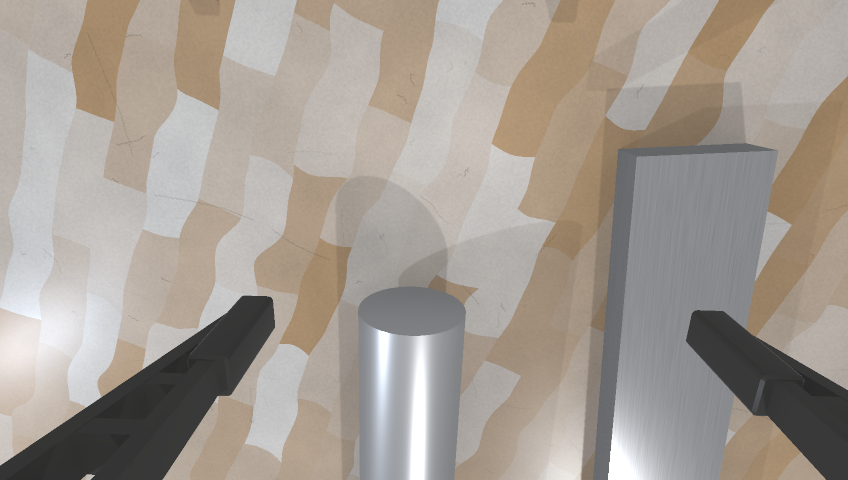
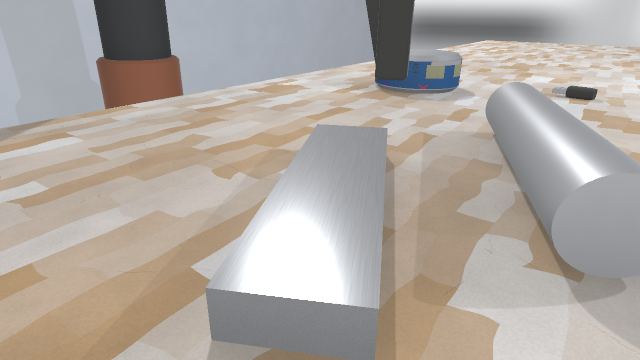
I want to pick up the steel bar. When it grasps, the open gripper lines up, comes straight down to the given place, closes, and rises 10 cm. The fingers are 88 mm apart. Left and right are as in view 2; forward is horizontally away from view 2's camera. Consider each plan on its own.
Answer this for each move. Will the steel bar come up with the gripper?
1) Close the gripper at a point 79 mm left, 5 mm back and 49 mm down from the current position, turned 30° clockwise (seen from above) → No
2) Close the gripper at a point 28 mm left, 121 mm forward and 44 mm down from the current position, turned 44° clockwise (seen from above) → No
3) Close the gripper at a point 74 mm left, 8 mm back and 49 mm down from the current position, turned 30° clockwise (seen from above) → No
